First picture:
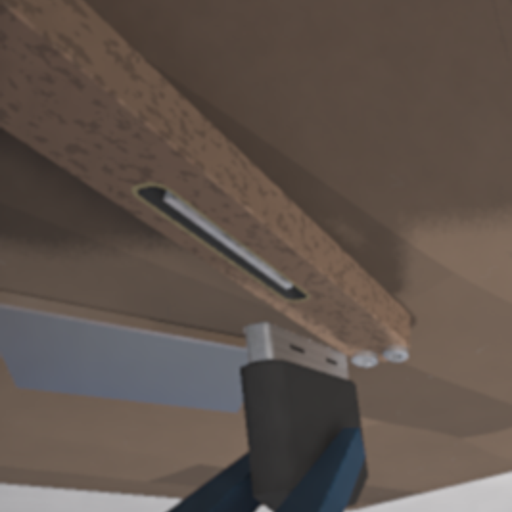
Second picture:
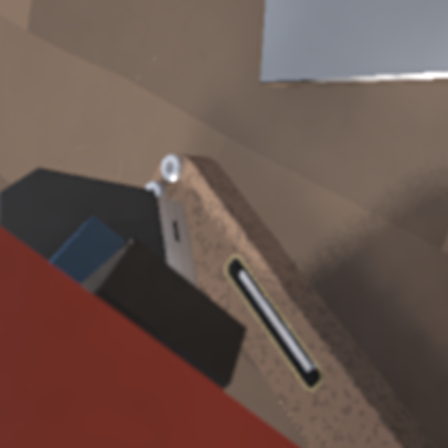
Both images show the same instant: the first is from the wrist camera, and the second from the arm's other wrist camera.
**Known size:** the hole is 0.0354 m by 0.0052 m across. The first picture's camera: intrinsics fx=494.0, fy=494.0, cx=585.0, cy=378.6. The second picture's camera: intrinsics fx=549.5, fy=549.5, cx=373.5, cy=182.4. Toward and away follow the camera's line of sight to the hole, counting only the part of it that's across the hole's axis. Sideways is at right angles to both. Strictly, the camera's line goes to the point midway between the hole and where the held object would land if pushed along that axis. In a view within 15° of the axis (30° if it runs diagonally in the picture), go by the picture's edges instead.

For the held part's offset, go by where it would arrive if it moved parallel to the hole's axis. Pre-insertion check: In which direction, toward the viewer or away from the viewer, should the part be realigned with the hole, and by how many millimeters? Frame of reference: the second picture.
Toward the viewer, 11.2 mm
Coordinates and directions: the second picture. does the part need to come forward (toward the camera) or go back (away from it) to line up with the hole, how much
forward, 11.2 mm
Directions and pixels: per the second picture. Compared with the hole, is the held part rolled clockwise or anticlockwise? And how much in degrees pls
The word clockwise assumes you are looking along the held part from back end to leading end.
11° clockwise
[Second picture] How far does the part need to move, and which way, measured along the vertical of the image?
14.8 mm toward the bottom
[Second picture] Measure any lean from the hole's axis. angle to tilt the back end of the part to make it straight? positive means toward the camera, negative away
+11°
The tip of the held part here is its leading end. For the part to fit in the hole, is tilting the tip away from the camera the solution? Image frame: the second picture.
Yes
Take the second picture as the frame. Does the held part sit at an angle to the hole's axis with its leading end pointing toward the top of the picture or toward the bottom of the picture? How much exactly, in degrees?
13° down
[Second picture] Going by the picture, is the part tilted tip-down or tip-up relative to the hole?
tip-down
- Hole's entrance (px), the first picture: [235, 252]
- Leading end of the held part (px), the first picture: [302, 342]
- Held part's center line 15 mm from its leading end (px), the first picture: [311, 409]
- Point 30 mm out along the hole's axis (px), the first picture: [203, 395]
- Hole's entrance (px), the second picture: [271, 319]
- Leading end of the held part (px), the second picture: [189, 267]
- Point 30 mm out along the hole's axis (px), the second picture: [161, 350]
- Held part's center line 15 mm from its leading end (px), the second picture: [122, 261]
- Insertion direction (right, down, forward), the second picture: [0.49, 0.03, 0.87]
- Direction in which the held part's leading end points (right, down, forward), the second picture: [0.67, 0.20, 0.71]
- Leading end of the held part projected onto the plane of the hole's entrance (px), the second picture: [225, 263]
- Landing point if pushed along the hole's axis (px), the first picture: [308, 300]
